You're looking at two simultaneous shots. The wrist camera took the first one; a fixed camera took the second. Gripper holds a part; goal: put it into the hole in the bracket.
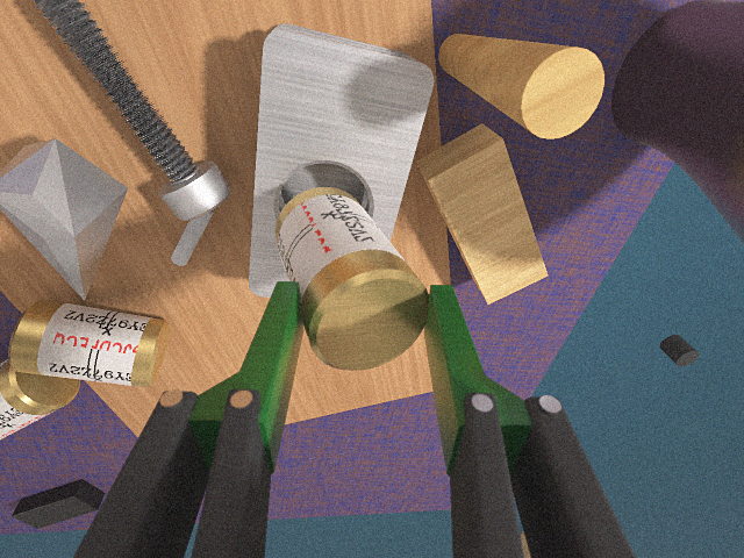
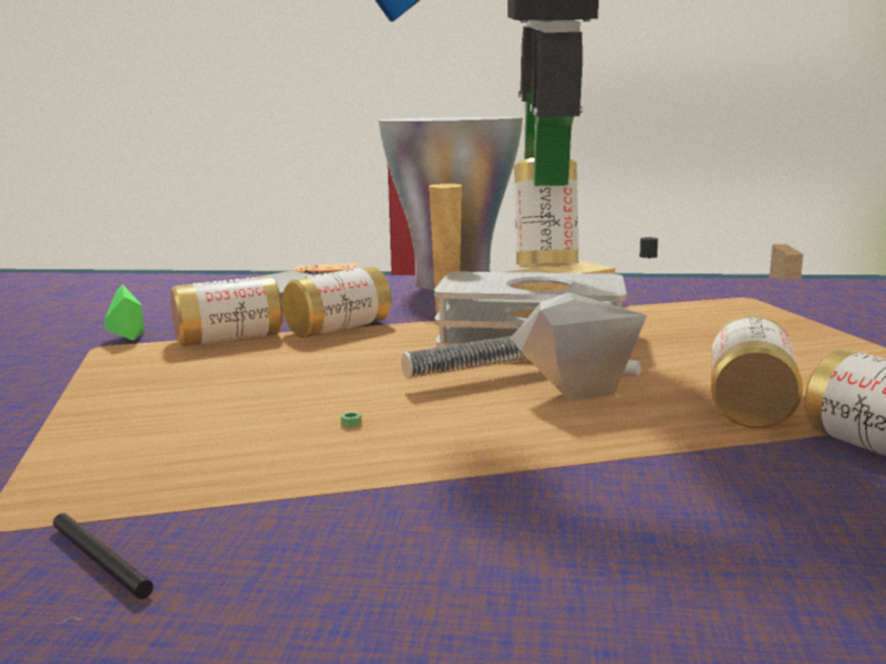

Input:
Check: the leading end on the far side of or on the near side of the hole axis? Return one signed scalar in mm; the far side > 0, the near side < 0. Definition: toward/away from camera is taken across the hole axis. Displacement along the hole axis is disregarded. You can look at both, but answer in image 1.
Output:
4.1

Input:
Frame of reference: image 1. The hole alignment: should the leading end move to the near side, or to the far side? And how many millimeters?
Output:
Near side, 4.1 mm
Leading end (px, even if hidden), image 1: (320,229)
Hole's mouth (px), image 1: (324,209)
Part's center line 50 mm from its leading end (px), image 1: (355,292)
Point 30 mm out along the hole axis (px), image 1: (327,241)
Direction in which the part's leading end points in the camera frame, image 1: [-0.34, -0.55, 0.76]
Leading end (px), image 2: (547,266)
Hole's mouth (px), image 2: (540,283)
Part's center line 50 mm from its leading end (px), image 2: (545,191)
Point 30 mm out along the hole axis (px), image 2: (541,239)
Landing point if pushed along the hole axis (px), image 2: (547,284)
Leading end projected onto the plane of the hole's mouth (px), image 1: (320,217)

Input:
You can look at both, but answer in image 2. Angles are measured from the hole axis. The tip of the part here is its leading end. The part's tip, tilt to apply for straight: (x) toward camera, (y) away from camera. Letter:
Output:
y

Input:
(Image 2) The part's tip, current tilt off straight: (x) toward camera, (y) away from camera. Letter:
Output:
x

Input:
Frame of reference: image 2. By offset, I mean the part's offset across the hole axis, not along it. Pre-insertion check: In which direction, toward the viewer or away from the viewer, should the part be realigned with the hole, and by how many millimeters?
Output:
Away from the viewer, 1.8 mm
